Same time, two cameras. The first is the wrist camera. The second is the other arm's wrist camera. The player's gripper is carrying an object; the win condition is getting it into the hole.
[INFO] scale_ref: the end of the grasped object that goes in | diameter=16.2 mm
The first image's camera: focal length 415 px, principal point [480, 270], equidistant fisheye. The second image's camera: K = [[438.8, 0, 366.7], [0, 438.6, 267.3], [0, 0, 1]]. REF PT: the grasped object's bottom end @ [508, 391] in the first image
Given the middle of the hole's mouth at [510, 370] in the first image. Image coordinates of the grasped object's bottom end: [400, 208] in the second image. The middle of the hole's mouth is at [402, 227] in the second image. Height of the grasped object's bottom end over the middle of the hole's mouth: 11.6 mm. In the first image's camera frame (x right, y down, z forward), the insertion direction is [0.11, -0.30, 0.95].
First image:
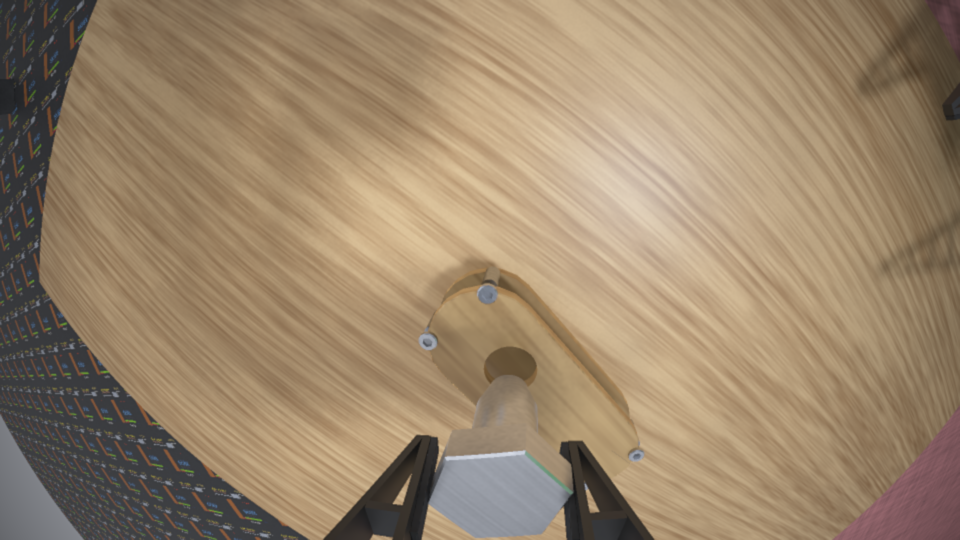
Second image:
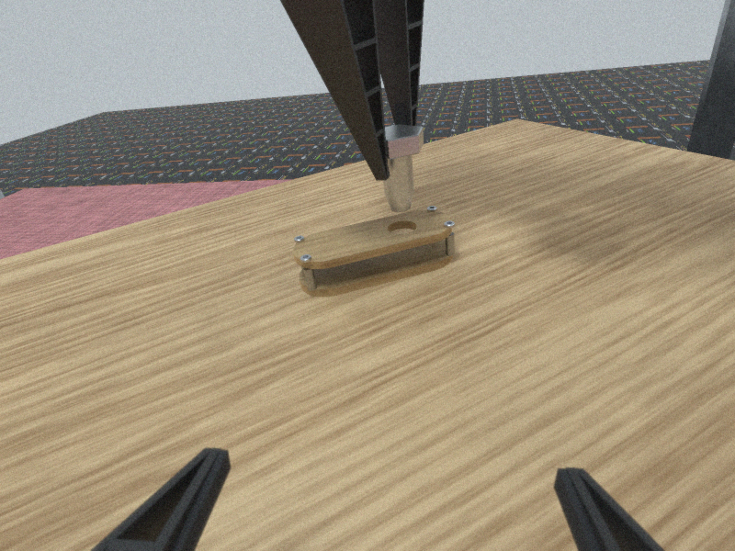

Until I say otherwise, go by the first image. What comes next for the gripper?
It's lined up and straight, so push it straight in.
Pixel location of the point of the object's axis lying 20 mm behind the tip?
[504, 436]
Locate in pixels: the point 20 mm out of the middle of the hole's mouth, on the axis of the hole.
[507, 408]
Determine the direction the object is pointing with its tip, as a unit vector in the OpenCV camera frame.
[0.11, -0.30, 0.95]
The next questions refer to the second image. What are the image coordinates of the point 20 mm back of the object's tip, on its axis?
[397, 172]
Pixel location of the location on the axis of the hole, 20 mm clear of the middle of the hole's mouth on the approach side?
[399, 193]
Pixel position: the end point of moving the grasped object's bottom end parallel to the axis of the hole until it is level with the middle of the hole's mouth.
[402, 227]
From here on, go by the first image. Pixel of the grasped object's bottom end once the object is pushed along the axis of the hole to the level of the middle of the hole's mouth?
[510, 370]
